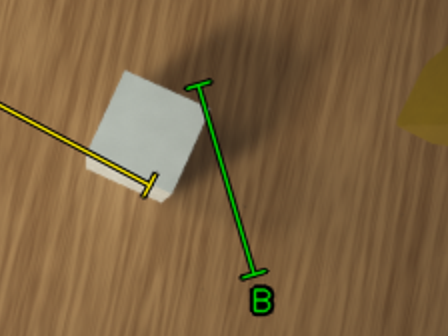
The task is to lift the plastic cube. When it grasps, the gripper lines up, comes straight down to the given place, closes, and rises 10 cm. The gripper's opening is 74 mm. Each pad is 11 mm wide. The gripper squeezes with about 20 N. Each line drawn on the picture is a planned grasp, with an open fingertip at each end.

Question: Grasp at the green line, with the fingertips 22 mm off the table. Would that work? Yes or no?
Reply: No
